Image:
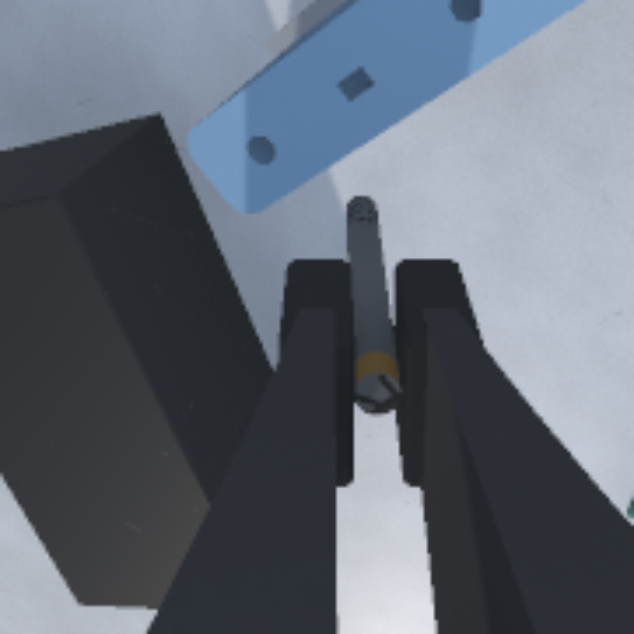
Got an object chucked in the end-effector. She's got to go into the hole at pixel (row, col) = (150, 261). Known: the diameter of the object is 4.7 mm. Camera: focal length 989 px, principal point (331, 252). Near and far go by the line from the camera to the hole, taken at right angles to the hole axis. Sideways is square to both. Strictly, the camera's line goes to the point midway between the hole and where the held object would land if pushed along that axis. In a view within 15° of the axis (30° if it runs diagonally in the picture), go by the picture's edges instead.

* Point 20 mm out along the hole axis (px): (205, 206)
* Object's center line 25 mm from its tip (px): (367, 274)
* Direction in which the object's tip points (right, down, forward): [0.00, -0.37, 0.93]
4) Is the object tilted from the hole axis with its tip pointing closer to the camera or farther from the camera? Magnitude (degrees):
21 deg farther
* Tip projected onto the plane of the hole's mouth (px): (378, 186)
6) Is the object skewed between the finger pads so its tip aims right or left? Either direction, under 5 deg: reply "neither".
neither
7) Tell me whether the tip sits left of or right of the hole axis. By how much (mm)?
18 mm right
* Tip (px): (361, 210)
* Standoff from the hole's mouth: 8 mm
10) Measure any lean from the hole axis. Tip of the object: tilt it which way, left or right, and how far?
10° to the right
